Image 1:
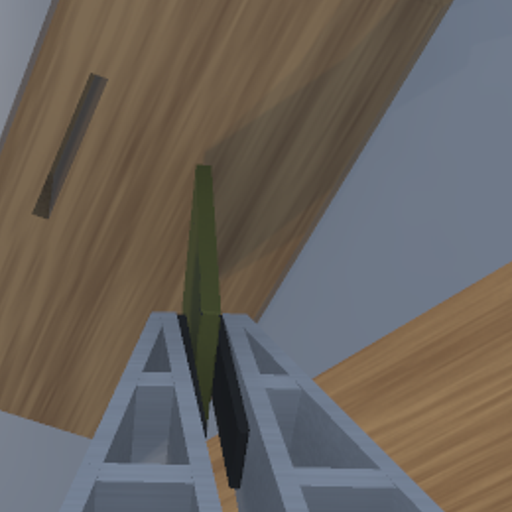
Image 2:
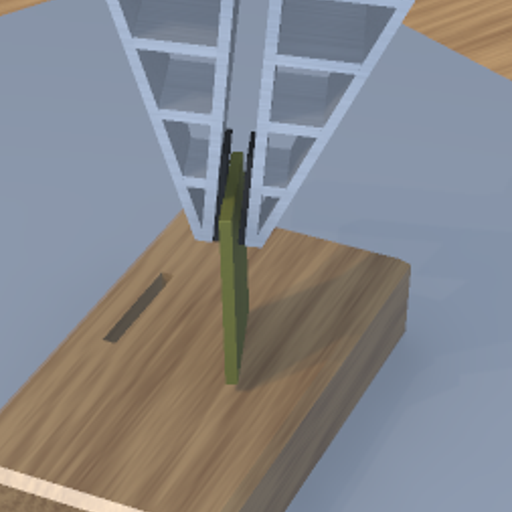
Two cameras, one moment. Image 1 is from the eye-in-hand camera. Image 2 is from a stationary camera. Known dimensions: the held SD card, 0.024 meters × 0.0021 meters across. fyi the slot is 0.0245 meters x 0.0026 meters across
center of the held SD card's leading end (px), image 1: (196, 237)
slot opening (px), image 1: (68, 149)
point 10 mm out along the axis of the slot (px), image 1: (64, 187)
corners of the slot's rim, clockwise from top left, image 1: (90, 72), (108, 79), (48, 219), (31, 214)
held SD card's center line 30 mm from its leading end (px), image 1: (200, 386)
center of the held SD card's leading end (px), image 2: (237, 346)
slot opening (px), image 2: (139, 306)
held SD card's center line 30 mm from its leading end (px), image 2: (231, 195)
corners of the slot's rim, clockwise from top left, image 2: (161, 271), (174, 275), (115, 343), (102, 339)
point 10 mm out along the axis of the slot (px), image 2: (139, 259)
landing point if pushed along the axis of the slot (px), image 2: (237, 354)
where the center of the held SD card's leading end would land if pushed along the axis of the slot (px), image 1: (195, 230)
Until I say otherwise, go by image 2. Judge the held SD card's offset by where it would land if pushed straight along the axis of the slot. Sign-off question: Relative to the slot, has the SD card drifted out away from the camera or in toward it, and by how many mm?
In toward the camera, 14 mm
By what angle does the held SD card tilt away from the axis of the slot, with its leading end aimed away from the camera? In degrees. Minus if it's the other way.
-2
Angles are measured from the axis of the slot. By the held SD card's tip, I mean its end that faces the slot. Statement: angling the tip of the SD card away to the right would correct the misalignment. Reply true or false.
false
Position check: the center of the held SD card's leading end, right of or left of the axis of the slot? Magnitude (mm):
right, 18 mm
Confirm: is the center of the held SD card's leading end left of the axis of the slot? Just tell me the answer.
no
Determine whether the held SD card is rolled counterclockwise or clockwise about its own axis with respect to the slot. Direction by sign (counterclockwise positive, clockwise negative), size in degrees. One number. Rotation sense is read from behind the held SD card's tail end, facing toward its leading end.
19
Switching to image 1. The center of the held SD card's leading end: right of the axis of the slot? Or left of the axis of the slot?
right
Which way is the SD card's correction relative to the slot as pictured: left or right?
Left
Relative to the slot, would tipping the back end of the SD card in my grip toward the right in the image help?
Yes
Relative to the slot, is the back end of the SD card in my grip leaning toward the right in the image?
No
